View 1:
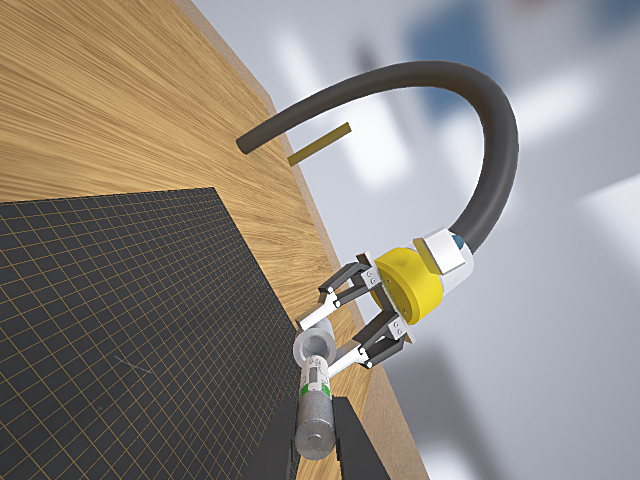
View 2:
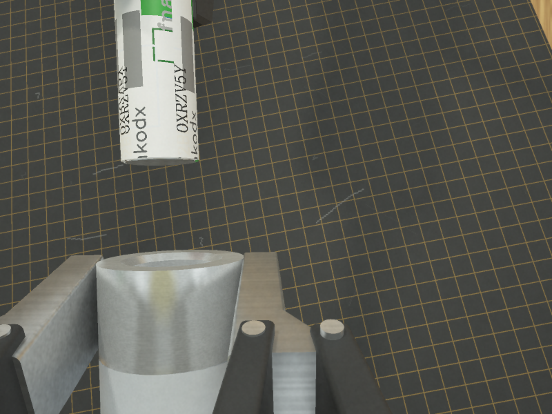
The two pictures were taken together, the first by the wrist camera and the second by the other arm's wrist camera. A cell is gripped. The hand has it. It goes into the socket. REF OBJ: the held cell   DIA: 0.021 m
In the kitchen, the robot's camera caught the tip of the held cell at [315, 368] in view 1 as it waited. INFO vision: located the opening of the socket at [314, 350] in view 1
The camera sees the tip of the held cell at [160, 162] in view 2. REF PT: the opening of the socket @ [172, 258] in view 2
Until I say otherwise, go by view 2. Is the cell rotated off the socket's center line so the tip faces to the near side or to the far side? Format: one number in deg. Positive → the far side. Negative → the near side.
-1
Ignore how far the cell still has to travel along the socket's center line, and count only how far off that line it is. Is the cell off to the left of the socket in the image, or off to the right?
It's off to the left.
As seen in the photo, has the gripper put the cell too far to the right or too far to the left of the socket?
It has put it too far to the left.
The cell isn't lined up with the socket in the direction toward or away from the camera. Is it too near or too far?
Too far
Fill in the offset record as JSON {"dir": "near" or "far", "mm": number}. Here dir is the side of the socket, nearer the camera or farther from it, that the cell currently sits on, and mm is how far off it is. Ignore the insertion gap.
{"dir": "far", "mm": 2}
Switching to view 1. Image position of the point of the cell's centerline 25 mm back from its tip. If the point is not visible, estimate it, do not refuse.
[315, 387]
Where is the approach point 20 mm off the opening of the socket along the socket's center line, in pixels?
[314, 360]
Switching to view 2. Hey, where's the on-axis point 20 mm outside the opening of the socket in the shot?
[171, 186]
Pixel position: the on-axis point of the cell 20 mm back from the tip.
[157, 90]
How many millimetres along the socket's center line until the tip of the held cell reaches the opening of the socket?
27 mm
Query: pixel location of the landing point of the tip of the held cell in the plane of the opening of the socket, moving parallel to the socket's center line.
[163, 258]
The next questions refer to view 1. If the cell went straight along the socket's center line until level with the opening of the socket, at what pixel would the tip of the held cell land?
[314, 353]
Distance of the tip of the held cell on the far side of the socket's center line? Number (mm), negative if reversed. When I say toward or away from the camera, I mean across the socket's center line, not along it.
3
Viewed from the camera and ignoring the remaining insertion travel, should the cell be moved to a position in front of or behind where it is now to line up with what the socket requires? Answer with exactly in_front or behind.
in_front
